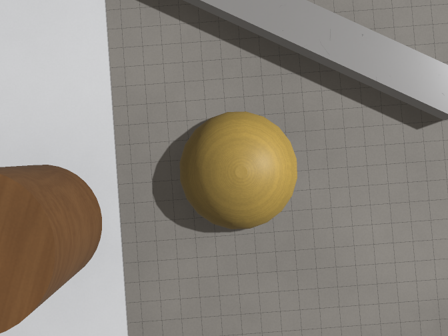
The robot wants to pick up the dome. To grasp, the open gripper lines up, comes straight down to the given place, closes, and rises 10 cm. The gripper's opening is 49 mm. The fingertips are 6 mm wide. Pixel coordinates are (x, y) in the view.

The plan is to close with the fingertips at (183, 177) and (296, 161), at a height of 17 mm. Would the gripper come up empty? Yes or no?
Yes
